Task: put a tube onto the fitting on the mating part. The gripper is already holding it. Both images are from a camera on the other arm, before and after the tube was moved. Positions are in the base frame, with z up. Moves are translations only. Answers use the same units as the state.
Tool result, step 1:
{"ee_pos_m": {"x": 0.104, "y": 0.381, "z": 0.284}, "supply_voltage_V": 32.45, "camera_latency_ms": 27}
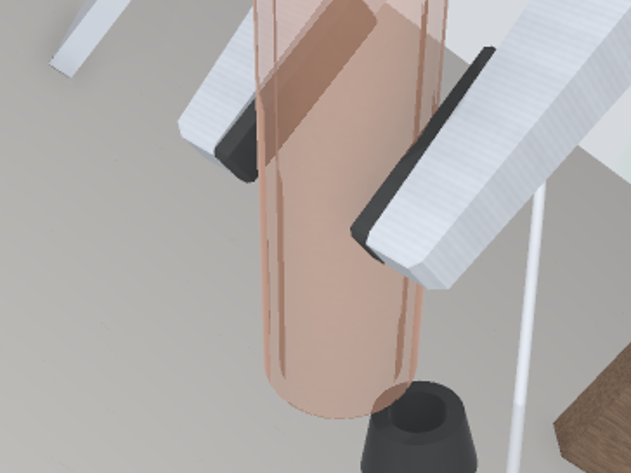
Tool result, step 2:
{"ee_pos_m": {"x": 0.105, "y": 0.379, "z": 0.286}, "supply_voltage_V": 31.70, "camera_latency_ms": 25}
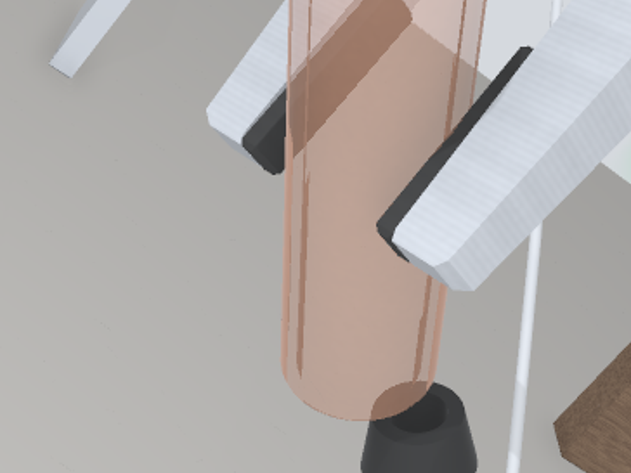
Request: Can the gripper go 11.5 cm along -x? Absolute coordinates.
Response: {"x": -0.010, "y": 0.379, "z": 0.286}
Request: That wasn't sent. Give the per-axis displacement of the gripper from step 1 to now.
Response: {"x": 0.001, "y": -0.002, "z": 0.002}
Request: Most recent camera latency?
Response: 25 ms
